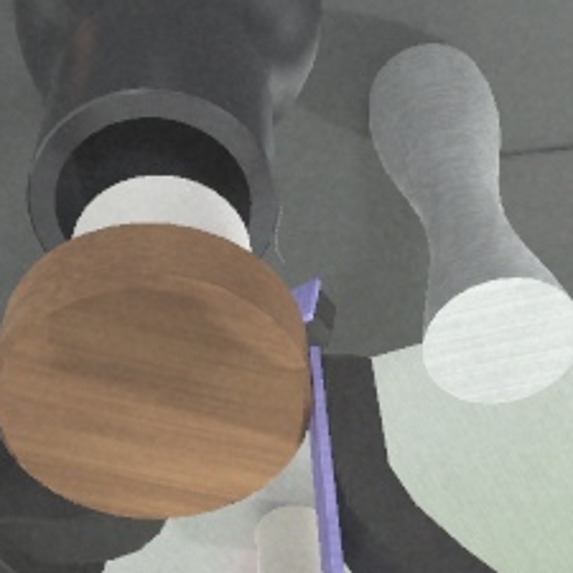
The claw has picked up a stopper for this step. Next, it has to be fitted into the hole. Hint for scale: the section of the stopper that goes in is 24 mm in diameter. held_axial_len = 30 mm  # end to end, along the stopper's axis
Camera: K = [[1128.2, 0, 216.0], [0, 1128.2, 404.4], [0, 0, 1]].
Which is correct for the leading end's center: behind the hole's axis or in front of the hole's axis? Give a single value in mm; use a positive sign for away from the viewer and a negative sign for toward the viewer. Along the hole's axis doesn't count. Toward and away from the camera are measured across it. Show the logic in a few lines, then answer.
Leading end at x=161, y=254, hole at x=153, y=208
Gap along the axis ≈ 6.6 mm
Pushed straight in, it lands at x=163, y=225
Its miss has a component of 16.8 px away from the viewer
Scale that way ≈ 6.81 px/mm
Offset = 16.8 / 6.81 = 2.5 mm
Answer: 2.5
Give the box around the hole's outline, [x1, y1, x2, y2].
[54, 117, 251, 288]
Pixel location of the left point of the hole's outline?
x=54, y=199
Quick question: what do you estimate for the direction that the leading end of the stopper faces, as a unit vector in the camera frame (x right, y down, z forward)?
[0.00, -0.66, 0.75]
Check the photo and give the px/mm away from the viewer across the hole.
6.9
